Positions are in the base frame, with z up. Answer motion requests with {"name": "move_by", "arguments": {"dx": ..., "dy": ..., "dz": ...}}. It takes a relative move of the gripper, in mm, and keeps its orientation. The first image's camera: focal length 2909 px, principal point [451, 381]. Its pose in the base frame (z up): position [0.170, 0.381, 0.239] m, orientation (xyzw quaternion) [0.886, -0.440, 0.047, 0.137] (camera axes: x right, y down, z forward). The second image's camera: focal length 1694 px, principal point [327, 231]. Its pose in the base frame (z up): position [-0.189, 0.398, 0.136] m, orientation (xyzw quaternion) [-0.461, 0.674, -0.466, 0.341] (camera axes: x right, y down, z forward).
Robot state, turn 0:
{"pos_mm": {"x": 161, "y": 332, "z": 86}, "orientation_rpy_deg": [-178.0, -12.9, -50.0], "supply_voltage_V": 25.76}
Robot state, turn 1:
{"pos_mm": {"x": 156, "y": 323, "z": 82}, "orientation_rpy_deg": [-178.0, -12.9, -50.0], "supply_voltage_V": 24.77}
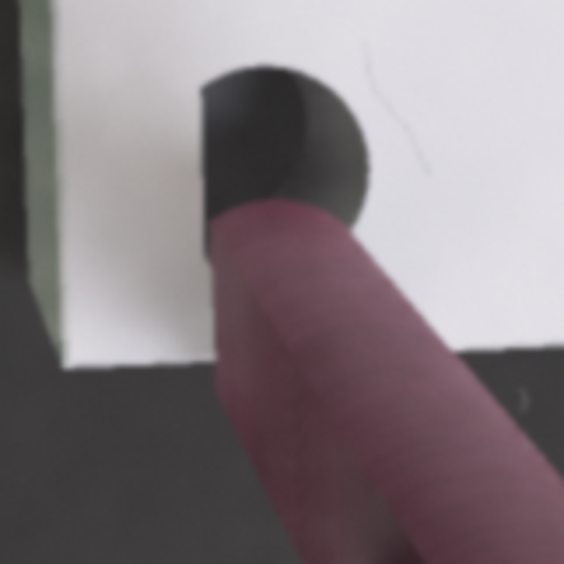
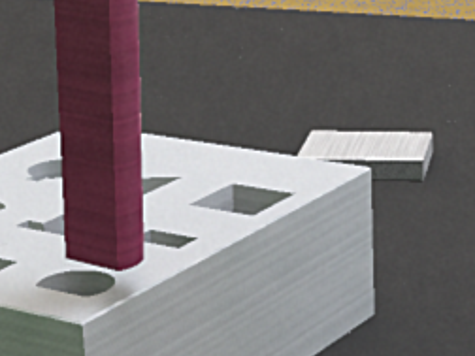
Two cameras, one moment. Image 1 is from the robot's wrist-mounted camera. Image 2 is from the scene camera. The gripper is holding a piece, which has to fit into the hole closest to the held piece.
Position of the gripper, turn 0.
{"x": 161, "y": 332, "z": 86}
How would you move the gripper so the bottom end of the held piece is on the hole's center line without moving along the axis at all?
{"name": "move_by", "arguments": {"dx": 8, "dy": 6, "dz": 0}}
